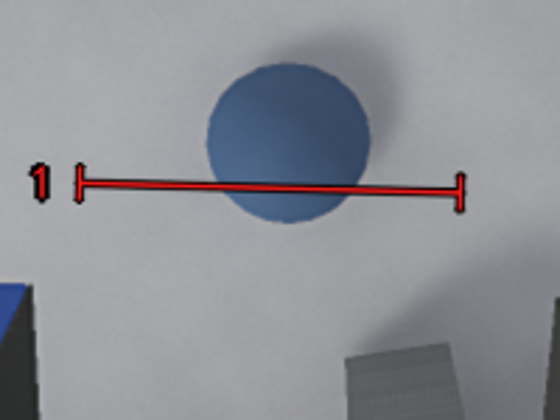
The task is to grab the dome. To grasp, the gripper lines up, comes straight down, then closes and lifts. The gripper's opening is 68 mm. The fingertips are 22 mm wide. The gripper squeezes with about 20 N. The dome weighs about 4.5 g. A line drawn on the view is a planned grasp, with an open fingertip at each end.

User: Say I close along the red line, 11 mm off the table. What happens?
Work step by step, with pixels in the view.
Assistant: Open fingertips: [79, 183] and [460, 192]
Way in: clear.
The fingers overlap it by 4 mm from their tips.
They meet a corner or a slope.
That's too steep for friction to hold.
Answer: It slips out of the fingers as they lift.
